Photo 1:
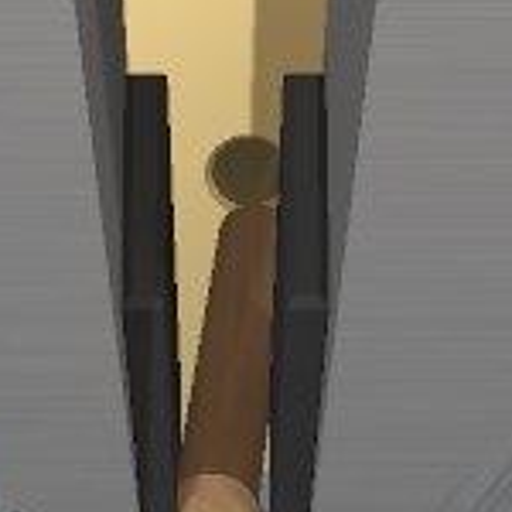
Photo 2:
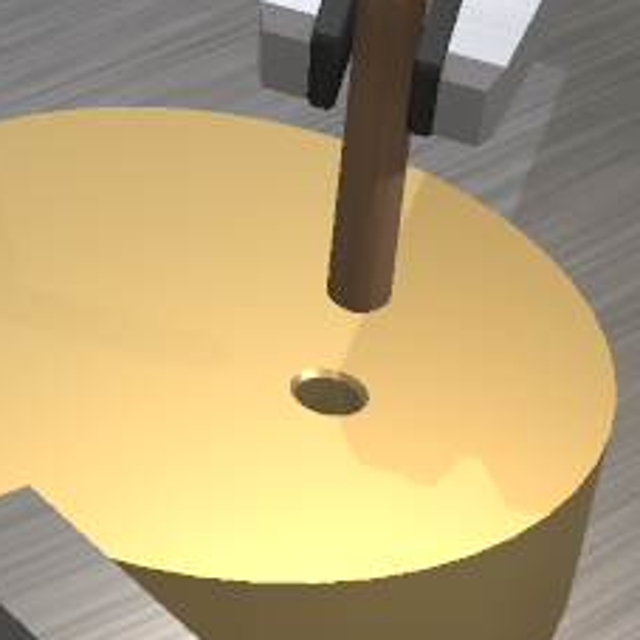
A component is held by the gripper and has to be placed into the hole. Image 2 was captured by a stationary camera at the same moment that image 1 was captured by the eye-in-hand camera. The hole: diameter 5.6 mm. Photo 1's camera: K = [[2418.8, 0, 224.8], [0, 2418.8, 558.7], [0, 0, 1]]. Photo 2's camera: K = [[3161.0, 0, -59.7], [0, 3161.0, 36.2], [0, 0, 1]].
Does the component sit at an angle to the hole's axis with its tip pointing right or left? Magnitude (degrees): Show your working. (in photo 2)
Tip at (358, 298)
20 mm back along its center line: (381, 95)
If it were straight, that would be at (398, 89)
The difference has a component of 15.6 px left
At about 12.92 px/mm, that's 15.6 / 12.92 = 1.2 mm
Its back end leans asin(1.2 / 20) = 3° that way, so its tip points right
Answer: right, 3°
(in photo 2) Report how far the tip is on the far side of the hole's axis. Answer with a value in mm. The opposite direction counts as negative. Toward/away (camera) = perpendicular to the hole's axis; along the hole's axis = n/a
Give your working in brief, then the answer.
Photo 2: tip at (358, 298), hole at (329, 392)
Photo 1: tip at (256, 230), hole at (248, 175)
Let g be the gap along the axis, d the offset away from photo 2's camera, and s the offset to the right in photo 2
s ≈ 0.9 mm
In photo 2 it looks 7.9 mm out along the axis: 0.82 g + 0.58 d = 7.9
In photo 1 it looks 3.8 mm out along the axis: 0.44 g - 0.89 d - 0.14 s = 3.8
Solving: g = 9.4 mm, d = 0.3 mm
Answer: 0.3
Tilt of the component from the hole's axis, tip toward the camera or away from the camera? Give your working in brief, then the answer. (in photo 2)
If it were straight, the component would be seen about 57° from end-on
It's seen about 53° from end-on
Its back end leans 57 - 53 = 4° toward the camera, so its tip points away from the camera
Answer: away
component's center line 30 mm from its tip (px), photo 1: (217, 486)
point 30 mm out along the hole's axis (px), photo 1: (235, 382)
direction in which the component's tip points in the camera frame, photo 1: [0.09, -0.63, 0.77]
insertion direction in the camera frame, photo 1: [0.04, -0.57, 0.82]
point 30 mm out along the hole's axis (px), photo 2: (388, 82)
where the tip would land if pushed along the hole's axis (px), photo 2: (339, 392)
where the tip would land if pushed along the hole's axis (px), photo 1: (260, 171)
